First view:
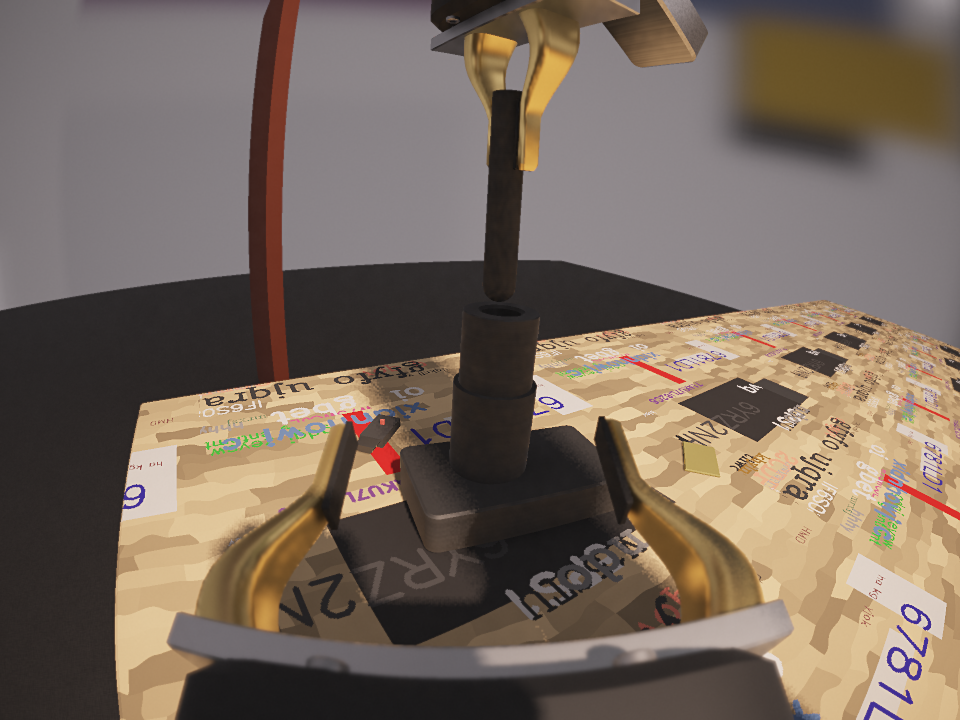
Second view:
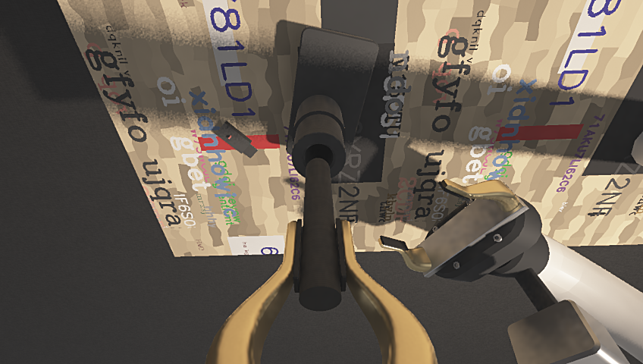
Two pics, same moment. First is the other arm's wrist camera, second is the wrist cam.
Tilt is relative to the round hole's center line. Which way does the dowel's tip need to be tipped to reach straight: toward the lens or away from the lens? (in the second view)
Away from the lens, by 2°.

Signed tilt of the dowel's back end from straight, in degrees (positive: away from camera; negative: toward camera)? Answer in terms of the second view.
+2°

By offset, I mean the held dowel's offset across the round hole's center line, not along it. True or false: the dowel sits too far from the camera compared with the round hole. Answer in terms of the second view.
True

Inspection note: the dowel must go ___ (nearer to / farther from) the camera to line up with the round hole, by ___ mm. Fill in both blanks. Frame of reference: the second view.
Nearer to, 2 mm

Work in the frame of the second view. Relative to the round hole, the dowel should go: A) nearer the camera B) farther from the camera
A
